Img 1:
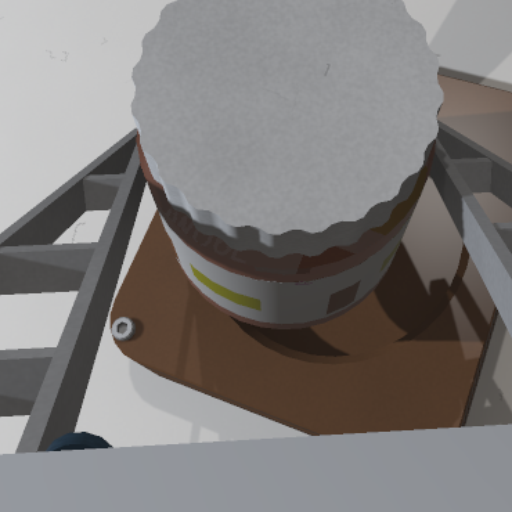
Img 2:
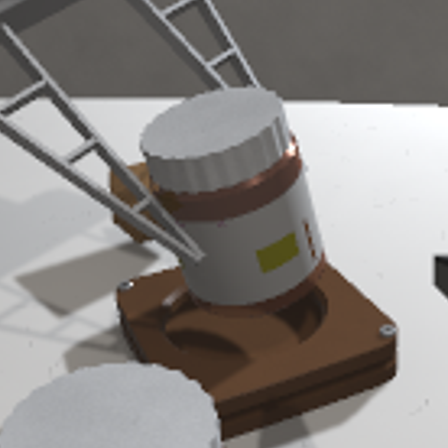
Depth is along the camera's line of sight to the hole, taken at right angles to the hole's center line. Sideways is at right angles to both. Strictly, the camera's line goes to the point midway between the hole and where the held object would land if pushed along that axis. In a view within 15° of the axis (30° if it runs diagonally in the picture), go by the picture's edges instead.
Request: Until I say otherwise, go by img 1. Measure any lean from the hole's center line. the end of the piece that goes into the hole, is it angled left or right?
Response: left
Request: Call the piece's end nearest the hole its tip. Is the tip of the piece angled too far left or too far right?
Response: Too far left
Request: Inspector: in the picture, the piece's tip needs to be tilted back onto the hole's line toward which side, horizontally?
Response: Right
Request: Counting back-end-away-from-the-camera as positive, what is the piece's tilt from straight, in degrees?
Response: -6.7 degrees
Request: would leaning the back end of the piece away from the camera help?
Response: yes
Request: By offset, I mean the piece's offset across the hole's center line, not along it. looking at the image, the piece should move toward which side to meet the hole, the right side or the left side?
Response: the right side
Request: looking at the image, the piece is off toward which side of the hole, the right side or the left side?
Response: the left side
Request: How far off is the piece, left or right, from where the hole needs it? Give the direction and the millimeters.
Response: 8.8 mm left
